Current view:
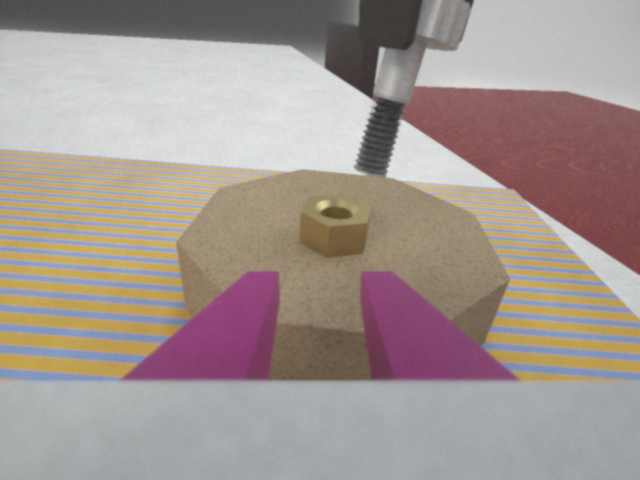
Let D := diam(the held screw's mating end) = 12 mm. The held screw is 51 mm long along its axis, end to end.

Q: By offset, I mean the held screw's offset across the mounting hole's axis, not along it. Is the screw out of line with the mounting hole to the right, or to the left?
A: right
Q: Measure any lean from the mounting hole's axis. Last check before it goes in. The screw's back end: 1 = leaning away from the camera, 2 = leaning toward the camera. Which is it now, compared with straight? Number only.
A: 1
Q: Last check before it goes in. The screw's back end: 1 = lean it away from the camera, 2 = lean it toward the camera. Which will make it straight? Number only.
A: 2
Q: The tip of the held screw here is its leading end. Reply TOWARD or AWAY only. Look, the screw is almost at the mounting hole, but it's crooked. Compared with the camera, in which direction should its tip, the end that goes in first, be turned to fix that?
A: AWAY
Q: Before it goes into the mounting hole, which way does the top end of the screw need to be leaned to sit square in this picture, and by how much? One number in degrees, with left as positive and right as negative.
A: 8.3°
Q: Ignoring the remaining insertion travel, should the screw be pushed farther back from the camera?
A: Yes.
